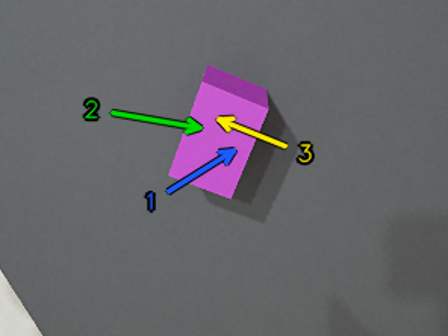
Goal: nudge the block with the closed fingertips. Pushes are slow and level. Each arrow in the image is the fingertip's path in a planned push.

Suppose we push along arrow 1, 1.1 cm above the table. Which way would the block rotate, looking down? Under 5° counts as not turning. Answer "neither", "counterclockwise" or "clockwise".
counterclockwise
